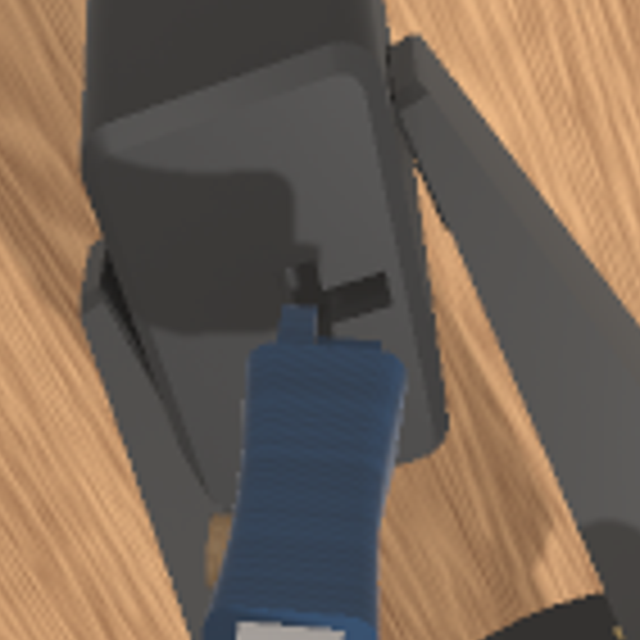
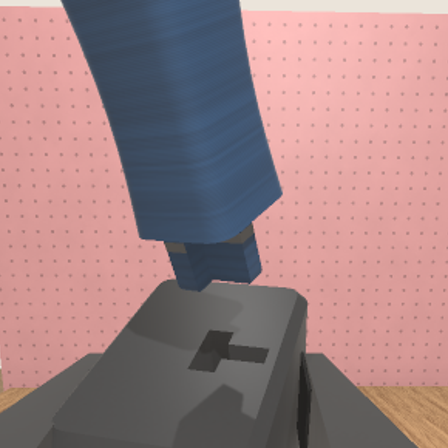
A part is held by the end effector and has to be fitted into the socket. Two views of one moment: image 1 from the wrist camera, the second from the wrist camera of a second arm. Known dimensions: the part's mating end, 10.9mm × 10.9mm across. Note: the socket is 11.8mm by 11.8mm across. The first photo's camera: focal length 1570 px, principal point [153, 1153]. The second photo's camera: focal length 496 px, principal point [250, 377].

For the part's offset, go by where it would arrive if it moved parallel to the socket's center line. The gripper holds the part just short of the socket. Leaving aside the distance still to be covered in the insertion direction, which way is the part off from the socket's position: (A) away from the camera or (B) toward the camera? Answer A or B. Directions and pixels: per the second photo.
A

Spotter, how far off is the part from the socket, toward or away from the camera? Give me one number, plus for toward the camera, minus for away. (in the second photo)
-3.2 mm

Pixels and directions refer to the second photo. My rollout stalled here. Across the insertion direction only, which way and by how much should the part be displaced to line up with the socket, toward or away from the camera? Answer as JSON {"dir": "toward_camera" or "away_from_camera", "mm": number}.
{"dir": "toward_camera", "mm": 3.2}

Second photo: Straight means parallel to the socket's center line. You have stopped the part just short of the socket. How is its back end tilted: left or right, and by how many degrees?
Left, 10°

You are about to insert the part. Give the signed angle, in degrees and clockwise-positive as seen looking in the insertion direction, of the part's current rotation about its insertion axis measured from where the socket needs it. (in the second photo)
+17°
